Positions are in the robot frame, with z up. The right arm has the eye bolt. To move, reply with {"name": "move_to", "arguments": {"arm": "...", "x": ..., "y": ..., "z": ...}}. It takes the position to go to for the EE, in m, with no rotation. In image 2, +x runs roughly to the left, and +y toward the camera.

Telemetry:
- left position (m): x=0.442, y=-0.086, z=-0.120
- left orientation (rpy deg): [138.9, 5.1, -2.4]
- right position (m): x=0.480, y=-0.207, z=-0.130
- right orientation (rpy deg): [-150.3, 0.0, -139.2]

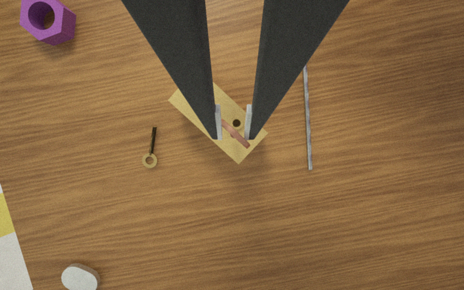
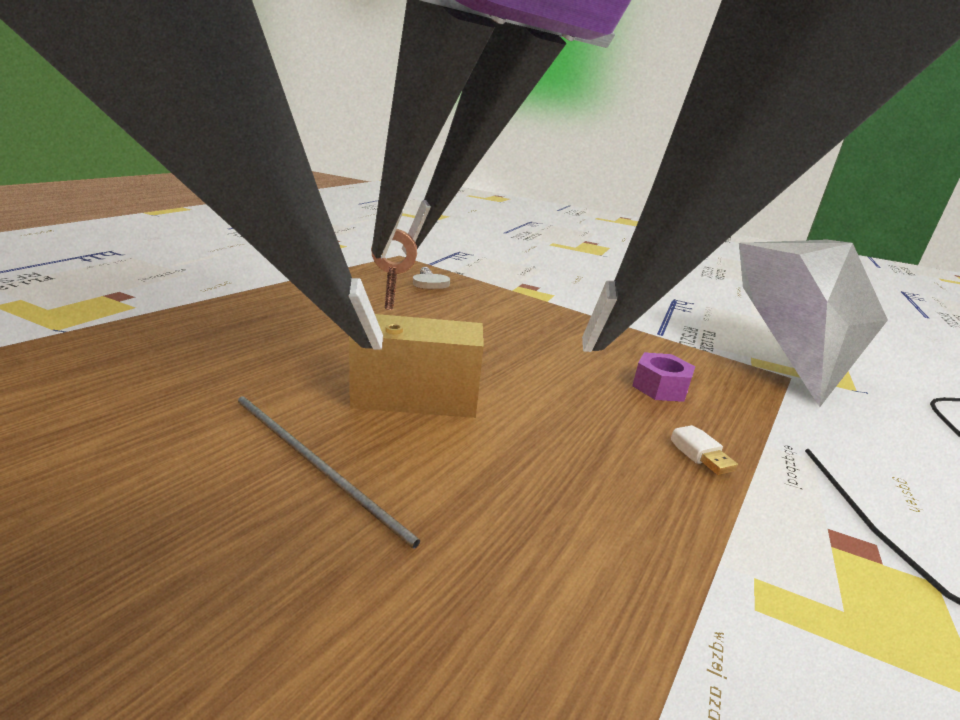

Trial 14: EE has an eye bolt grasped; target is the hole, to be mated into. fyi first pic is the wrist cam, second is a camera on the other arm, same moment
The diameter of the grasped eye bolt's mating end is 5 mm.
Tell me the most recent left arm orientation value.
[138.9, 5.1, -2.4]
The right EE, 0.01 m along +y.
{"name": "move_to", "arguments": {"arm": "right", "x": 0.480, "y": -0.197, "z": -0.130}}
